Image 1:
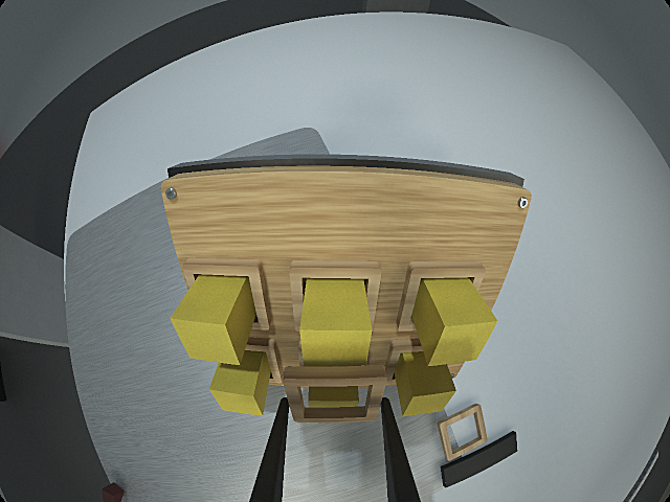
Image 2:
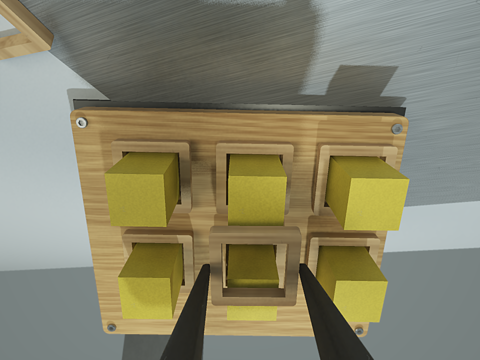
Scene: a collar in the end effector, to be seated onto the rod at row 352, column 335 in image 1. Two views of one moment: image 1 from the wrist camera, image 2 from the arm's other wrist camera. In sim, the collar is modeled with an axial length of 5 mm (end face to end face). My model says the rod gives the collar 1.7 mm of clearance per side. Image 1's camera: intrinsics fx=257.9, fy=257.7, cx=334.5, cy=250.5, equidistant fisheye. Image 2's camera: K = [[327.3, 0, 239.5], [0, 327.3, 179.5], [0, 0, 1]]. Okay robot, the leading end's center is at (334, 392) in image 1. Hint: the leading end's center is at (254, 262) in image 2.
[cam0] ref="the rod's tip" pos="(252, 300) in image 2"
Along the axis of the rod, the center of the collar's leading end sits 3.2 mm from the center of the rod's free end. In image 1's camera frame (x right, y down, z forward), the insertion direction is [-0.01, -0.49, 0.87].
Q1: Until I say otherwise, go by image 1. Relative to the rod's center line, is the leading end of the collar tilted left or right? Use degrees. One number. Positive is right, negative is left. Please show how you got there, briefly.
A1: Leading end at (334, 392)
10 mm back along its center line: (335, 414)
If it were straight, that would be at (334, 414)
The difference has a component of 0.4 px right
At about 2.79 px/mm, that's 0.4 / 2.79 = 0.1 mm
Its rear end leans asin(0.1 / 10) = 1° that way, so its leading end points left
Answer: -1
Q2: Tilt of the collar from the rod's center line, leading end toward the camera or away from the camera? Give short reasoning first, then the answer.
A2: Leading end at (334, 392)
10 mm back along its center line: (335, 414)
If it were straight, that would be at (334, 414)
The difference has a component of 0.4 px toward the camera
At about 1.08 px/mm, that's 0.4 / 1.08 = 0.4 mm
Its rear end leans asin(0.4 / 10) = 2° that way, so its leading end points away from the camera
Answer: away
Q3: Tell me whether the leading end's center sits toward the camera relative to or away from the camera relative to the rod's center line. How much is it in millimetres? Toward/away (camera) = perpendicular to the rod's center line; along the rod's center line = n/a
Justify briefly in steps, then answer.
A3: Image 1: leading end at (334, 392), rod at (335, 352)
Image 2: leading end at (254, 262), rod at (252, 300)
Let g be the gap along the axis, d the offset away from image 1's camera, and s the offset to the right in image 1
s ≈ -0.3 mm
In image 1 it looks 15.8 mm out along the axis: 0.79 g + 0.62 d = 15.8
In image 2 it looks -14.2 mm out along the axis: 0.65 g - 0.76 d - 0.04 s = -14.2
Solving: g = 3.2 mm, d = 21.4 mm
Answer: away, 21.4 mm
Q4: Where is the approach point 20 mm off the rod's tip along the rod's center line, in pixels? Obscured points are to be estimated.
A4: (335, 405)
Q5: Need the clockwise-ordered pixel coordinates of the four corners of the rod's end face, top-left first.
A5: (299, 329), (372, 330), (364, 370), (304, 370)
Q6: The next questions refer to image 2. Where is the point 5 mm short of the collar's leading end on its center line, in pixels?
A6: (254, 270)
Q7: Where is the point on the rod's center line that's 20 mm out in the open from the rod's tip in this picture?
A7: (254, 336)
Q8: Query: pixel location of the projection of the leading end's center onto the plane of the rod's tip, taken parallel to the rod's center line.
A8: (253, 258)
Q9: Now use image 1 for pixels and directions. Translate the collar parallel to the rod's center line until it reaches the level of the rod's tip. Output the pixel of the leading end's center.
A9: (334, 385)
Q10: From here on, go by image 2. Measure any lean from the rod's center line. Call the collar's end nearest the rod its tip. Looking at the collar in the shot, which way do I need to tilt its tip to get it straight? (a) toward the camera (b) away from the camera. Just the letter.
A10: b
